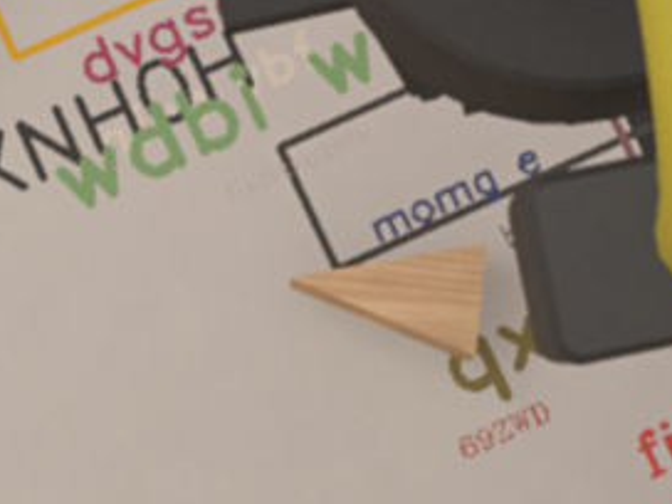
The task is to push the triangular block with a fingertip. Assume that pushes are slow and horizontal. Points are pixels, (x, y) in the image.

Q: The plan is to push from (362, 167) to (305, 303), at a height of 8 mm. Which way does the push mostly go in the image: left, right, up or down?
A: down

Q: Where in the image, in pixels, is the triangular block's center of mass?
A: (415, 296)

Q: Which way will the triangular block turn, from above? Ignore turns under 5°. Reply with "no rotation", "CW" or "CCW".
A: CCW
